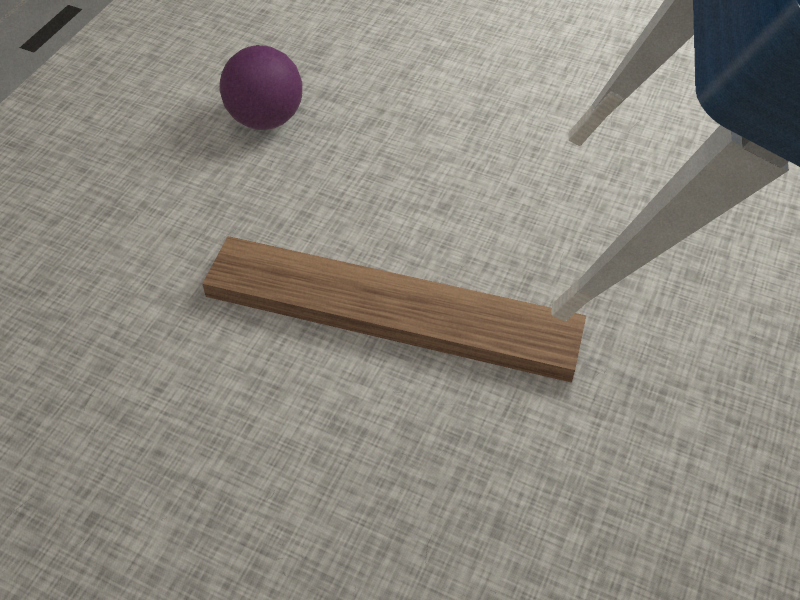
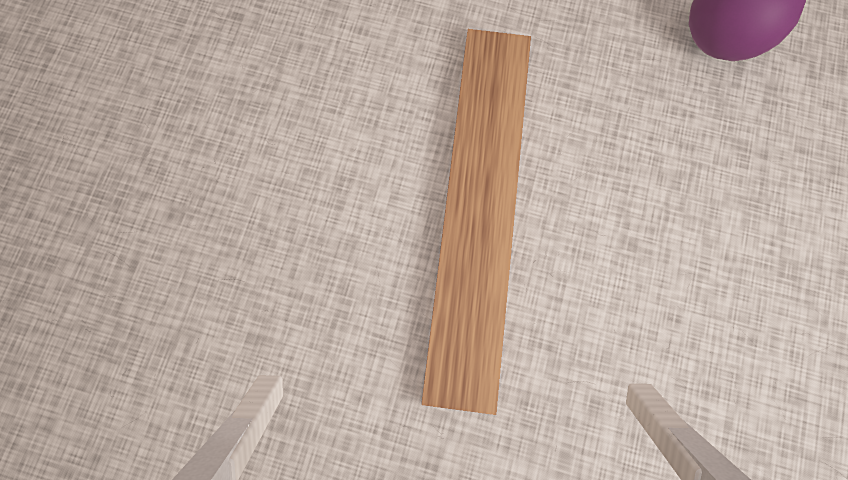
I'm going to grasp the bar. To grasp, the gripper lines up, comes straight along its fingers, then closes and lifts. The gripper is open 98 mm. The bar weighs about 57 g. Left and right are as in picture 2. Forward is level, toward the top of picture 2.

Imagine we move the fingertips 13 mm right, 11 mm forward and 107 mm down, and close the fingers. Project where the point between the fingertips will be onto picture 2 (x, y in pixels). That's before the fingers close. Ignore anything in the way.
(465, 343)

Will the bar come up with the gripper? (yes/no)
yes

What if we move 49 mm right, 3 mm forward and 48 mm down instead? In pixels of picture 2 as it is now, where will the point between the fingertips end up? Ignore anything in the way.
(571, 368)

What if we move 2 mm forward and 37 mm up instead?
(467, 400)

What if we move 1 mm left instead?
(452, 389)
